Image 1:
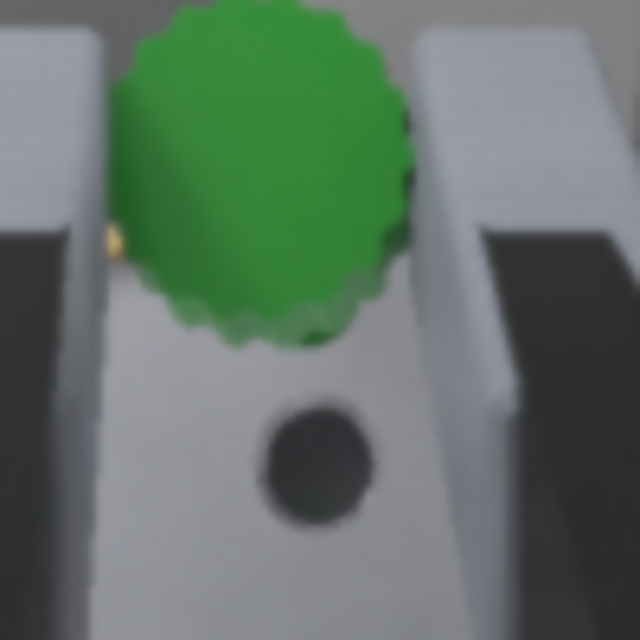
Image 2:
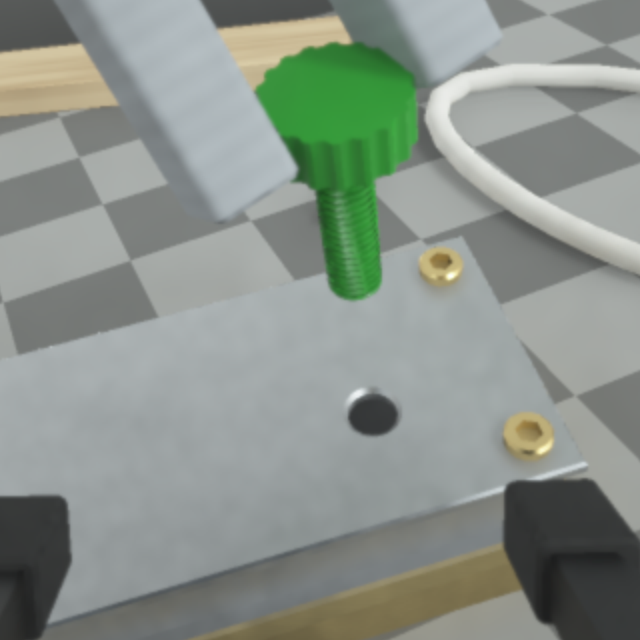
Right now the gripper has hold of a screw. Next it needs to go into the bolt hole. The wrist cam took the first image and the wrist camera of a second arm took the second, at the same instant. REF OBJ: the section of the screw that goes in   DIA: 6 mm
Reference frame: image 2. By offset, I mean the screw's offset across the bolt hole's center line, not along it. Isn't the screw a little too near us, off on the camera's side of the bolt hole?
Yes
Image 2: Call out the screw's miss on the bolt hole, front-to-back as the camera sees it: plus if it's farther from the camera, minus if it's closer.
-3 mm
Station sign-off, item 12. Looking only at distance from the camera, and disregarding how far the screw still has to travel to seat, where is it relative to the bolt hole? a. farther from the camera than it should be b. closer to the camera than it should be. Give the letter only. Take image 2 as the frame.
b
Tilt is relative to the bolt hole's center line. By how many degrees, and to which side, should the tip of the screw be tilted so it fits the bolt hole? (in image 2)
2° to the left
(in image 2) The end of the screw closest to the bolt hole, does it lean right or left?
It leans right.
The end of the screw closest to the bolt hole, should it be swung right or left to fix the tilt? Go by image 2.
It should be swung left.
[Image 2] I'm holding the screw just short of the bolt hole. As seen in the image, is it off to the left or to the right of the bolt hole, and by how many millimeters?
To the left, 1 mm
